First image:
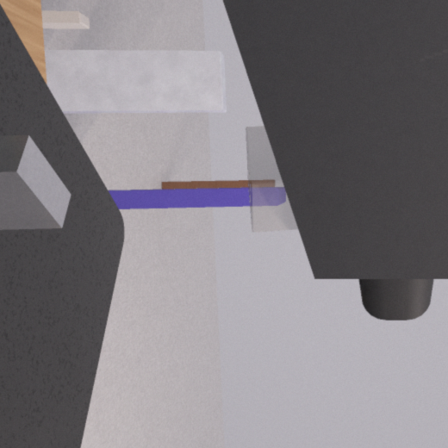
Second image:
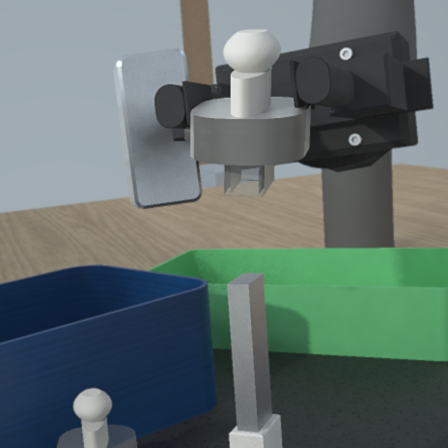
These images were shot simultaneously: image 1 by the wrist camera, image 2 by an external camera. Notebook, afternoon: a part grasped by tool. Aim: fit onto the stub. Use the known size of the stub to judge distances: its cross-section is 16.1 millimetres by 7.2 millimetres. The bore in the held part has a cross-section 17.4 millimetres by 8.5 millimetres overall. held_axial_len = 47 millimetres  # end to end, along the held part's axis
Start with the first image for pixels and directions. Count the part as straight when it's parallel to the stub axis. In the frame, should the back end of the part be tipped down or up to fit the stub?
down
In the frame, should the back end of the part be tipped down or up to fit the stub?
down
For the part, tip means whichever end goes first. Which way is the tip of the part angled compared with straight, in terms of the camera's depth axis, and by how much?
Toward the camera, 9.2°
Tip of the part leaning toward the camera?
Yes
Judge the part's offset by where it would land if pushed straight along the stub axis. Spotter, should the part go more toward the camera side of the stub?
Yes
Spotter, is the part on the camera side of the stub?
No
